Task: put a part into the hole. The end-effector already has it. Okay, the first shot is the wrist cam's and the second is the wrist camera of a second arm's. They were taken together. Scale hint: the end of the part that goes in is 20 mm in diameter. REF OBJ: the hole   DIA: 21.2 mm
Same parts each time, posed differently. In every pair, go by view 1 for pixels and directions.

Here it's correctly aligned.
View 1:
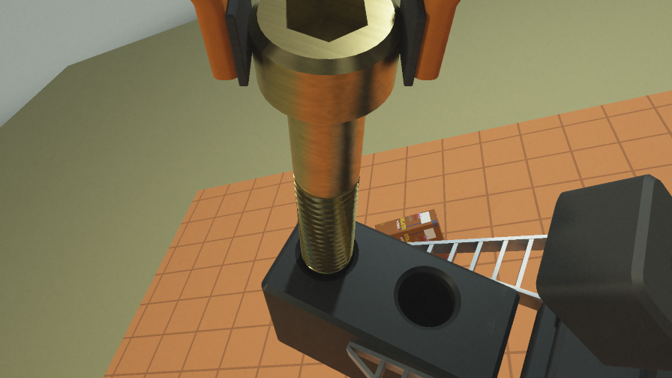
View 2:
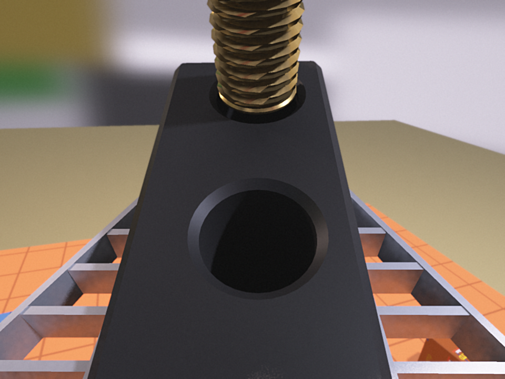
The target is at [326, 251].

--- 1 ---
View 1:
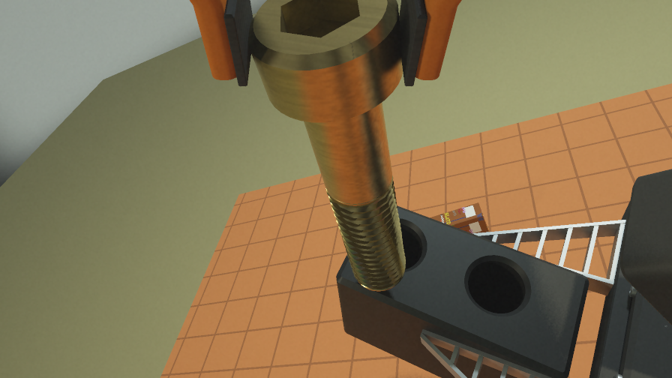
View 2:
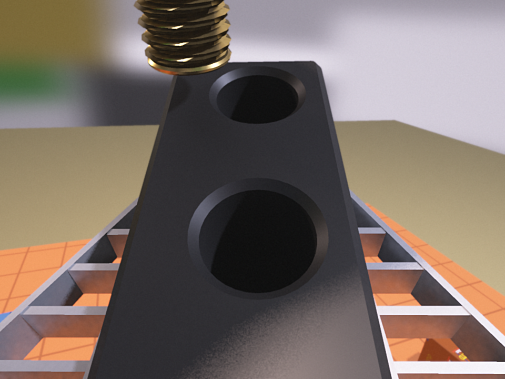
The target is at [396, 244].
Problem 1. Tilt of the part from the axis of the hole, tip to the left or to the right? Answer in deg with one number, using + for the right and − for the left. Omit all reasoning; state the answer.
7.5
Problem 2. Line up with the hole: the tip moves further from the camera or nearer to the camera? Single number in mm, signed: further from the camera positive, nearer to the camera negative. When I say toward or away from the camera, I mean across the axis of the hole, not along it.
14.6
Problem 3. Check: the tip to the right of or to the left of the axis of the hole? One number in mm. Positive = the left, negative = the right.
5.8
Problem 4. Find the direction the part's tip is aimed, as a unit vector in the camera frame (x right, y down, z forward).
[0.18, 0.60, 0.78]
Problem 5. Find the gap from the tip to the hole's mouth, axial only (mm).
8.8 mm
